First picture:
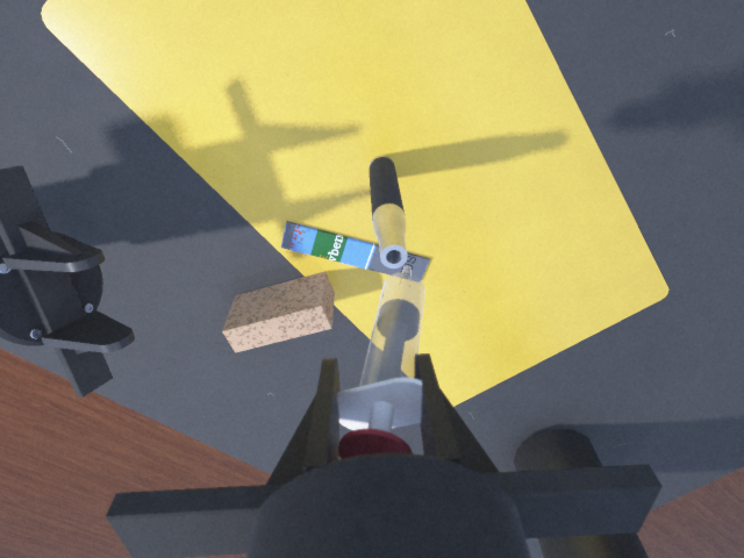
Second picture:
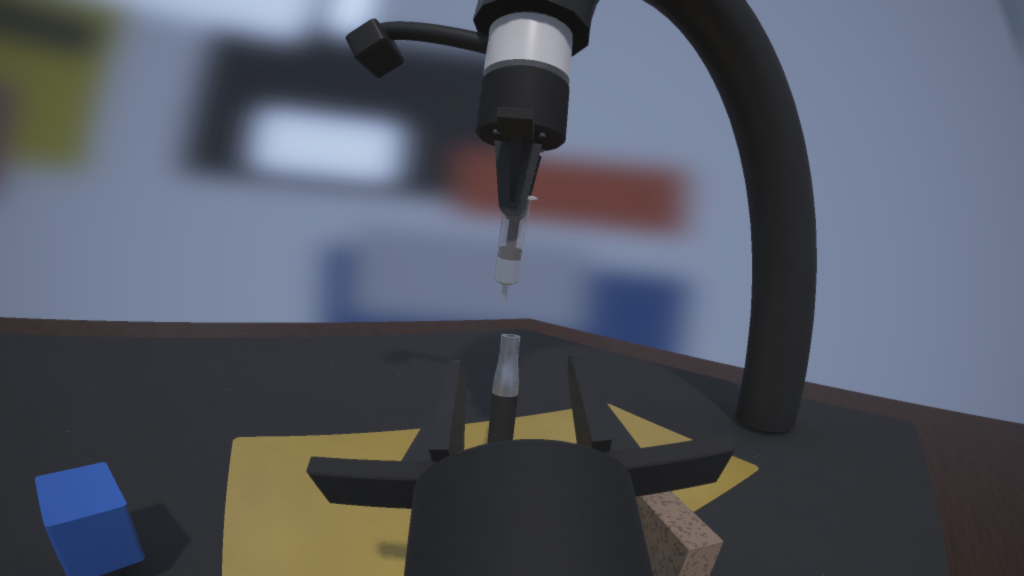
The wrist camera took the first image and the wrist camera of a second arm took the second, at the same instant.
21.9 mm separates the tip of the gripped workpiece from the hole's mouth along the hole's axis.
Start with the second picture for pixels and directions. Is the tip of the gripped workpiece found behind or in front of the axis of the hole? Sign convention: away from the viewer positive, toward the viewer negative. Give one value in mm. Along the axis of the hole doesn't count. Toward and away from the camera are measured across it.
4.4
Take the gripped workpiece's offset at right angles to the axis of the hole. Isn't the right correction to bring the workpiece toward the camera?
Yes
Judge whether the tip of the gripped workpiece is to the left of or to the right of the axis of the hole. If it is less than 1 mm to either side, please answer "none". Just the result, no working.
Left
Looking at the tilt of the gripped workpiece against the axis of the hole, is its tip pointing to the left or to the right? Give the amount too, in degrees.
Left, 2.4°
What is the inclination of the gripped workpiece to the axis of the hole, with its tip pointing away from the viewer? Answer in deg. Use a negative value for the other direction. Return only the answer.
11.4
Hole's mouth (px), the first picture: (394, 256)
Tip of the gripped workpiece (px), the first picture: (407, 269)
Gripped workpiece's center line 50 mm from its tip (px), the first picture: (391, 361)
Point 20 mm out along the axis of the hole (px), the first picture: (397, 281)
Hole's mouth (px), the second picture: (510, 335)
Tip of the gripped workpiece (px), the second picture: (503, 300)
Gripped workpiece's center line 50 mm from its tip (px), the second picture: (514, 223)
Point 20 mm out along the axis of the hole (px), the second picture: (513, 304)
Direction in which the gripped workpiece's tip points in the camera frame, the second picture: [-0.14, 0.96, 0.26]
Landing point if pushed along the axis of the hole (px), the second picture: (500, 333)
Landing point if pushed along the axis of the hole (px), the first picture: (402, 242)
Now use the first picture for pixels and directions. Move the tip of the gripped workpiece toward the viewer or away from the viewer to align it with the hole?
Away
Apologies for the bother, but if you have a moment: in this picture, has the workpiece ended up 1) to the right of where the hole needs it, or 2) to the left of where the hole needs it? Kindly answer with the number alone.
1
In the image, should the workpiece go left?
Yes
